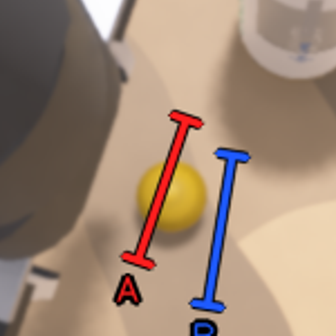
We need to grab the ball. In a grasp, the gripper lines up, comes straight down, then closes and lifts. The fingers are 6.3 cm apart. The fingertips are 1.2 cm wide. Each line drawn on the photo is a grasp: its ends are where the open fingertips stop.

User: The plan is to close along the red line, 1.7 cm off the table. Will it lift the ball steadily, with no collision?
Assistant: Yes
